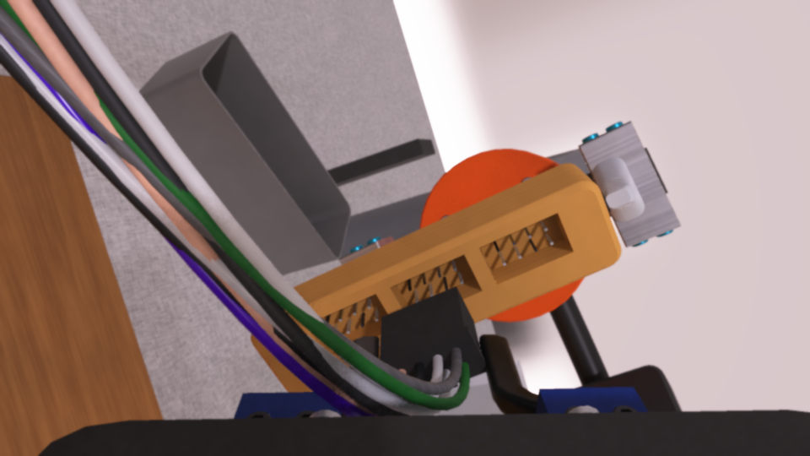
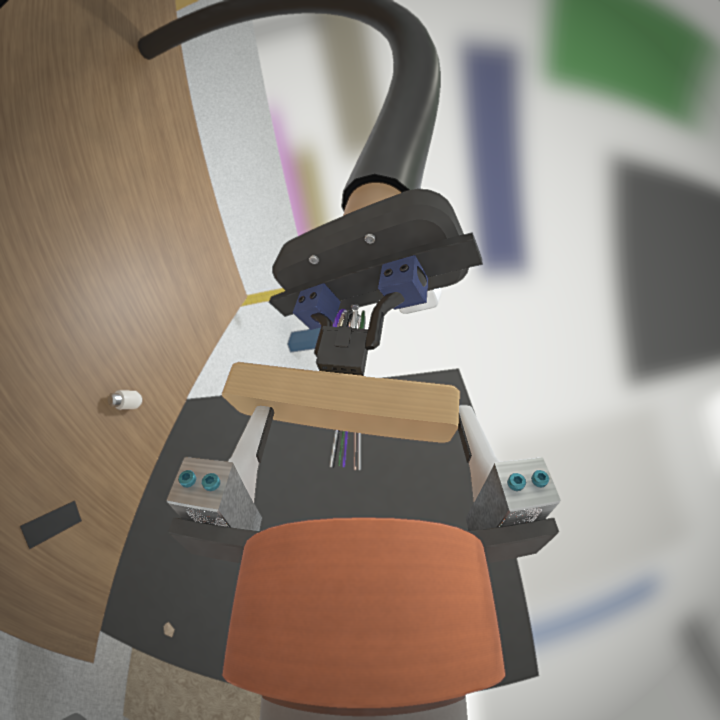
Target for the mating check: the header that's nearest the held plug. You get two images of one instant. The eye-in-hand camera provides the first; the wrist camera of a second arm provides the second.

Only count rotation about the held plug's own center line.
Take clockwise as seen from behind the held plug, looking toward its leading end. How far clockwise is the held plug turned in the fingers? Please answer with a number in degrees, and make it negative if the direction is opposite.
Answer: -25

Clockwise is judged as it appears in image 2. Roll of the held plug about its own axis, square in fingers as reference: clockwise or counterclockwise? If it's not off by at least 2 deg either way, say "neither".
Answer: Clockwise
